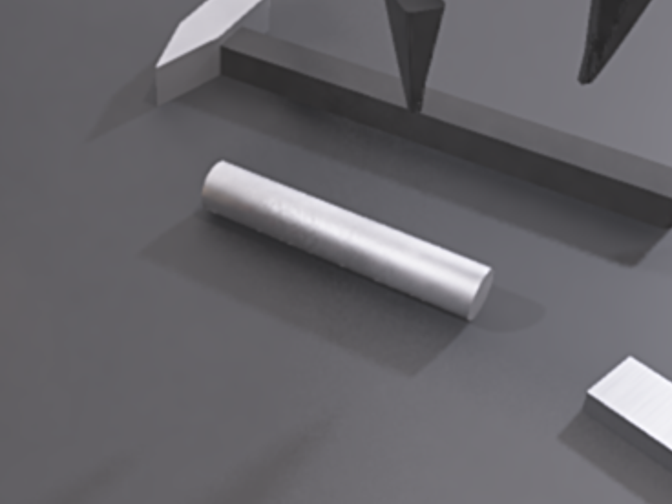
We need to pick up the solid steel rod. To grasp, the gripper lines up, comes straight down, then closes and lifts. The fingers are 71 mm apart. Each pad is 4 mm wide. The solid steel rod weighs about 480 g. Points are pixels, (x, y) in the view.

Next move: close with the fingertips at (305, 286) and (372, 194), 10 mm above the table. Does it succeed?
Yes
